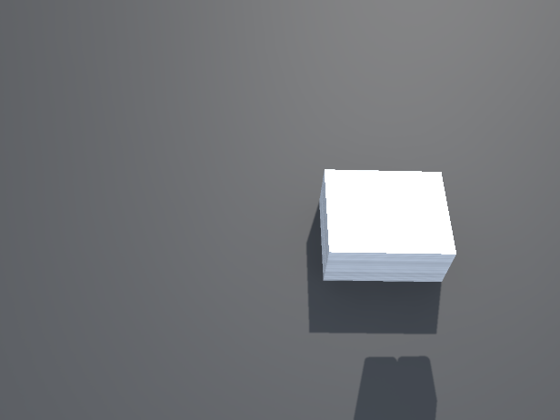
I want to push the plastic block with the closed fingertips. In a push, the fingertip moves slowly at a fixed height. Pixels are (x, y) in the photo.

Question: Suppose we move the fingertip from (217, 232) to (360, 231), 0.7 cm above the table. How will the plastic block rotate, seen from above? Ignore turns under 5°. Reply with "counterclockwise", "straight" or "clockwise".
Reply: straight
